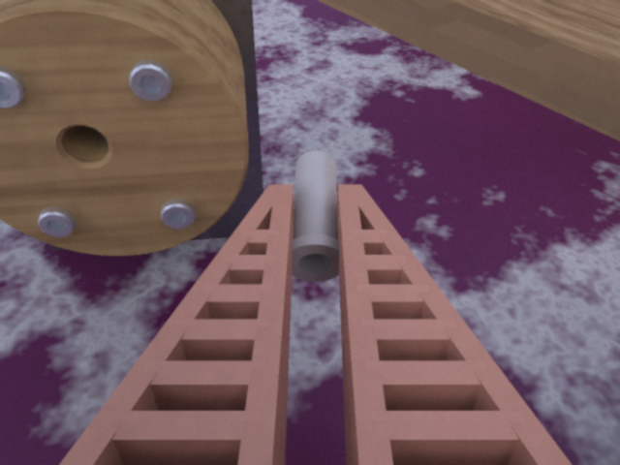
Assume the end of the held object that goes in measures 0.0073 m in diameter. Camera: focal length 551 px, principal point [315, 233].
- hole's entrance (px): [84, 147]
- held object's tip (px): [316, 165]
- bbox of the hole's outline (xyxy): [60, 128, 107, 165]
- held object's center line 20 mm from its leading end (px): [315, 254]
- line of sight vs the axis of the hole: 37°
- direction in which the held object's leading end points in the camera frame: [0.01, -0.77, 0.63]
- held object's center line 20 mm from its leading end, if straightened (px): [332, 243]
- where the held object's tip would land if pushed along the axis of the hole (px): [314, 157]

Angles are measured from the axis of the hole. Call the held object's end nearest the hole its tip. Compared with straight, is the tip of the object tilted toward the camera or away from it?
The tip is tilted 8° toward the camera.

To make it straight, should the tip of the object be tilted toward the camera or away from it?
The tip should be tilted 8° away from the camera.

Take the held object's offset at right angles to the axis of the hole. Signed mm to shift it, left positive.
39.9 mm

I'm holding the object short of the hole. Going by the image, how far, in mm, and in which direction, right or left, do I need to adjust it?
39.9 mm, left

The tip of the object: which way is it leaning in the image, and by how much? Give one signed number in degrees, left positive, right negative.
-6°

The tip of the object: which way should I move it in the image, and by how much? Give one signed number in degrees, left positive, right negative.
6°
